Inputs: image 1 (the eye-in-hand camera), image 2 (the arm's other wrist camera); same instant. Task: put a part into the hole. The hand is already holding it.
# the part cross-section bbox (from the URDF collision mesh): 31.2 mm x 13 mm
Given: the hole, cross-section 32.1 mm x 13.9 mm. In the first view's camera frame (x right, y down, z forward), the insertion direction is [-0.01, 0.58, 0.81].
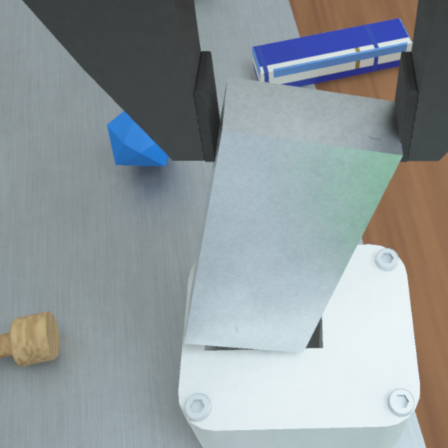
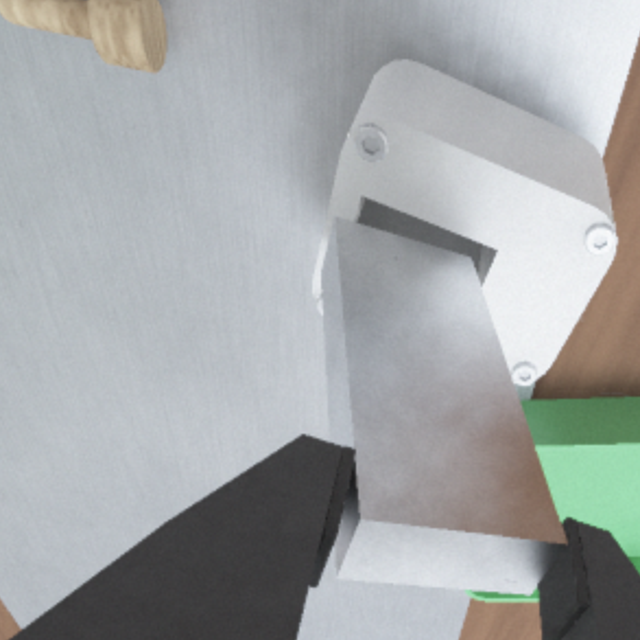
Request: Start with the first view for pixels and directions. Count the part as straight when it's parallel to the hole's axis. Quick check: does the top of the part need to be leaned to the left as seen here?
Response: Yes.

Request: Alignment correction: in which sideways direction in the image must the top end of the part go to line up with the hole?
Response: Left

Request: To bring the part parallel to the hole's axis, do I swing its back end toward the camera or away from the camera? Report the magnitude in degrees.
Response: toward, 3 degrees

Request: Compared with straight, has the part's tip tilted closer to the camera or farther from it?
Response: Closer to the camera.

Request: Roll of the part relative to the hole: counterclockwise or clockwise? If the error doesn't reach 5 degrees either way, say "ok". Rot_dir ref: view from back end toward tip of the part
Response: ok

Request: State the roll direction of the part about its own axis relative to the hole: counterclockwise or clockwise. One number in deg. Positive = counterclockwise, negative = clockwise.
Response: -1

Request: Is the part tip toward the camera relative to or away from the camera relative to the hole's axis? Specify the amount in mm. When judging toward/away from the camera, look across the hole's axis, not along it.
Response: toward, 1 mm

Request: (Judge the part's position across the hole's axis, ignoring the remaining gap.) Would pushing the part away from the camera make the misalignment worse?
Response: No
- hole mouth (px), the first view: (264, 324)
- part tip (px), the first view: (245, 324)
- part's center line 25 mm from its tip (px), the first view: (260, 279)
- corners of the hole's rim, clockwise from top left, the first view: (207, 301), (321, 299), (323, 348), (204, 350)
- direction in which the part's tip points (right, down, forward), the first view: [-0.22, 0.64, 0.74]
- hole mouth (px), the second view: (422, 250)
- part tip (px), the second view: (397, 264)
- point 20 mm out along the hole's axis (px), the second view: (412, 299)
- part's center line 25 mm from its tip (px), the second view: (409, 328)
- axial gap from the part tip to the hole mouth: 6 mm
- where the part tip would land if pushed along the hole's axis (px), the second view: (400, 251)
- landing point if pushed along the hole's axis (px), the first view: (247, 332)
